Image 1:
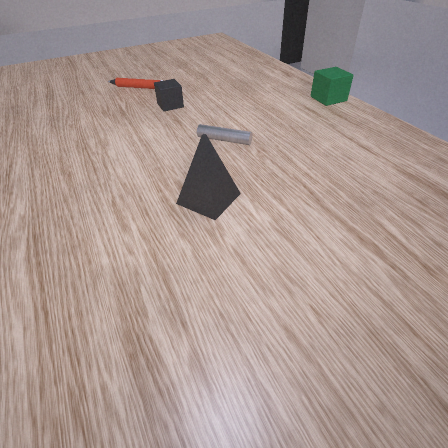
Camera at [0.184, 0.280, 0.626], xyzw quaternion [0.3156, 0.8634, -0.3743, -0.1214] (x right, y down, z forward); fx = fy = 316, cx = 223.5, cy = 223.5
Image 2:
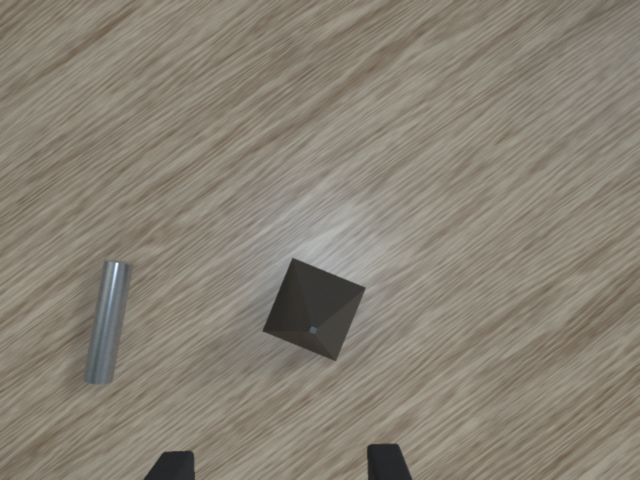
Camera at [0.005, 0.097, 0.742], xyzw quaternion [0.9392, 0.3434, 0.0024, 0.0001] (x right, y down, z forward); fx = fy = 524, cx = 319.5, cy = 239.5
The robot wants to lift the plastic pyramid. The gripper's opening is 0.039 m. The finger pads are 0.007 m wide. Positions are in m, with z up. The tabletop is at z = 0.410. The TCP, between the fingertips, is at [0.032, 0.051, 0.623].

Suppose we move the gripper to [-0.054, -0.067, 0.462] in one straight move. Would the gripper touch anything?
No

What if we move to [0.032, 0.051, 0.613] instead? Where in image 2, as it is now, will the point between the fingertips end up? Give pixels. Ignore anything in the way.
[284, 451]
